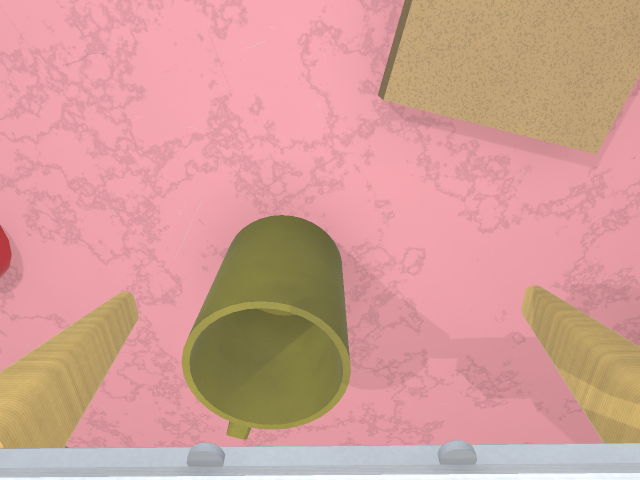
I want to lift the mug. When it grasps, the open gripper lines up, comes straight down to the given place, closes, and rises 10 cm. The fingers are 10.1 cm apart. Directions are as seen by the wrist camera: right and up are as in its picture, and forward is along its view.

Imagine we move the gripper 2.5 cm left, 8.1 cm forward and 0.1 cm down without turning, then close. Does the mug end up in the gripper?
No

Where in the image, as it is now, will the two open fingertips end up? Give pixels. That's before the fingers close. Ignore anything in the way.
[161, 279] and [380, 276]
